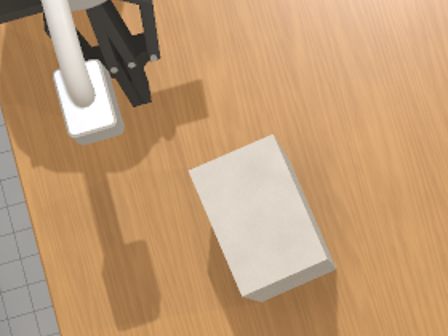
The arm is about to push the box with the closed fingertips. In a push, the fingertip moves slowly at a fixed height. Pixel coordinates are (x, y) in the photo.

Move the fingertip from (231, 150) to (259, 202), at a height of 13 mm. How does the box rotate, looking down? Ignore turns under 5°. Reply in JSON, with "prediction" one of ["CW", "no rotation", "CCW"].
{"prediction": "no rotation"}
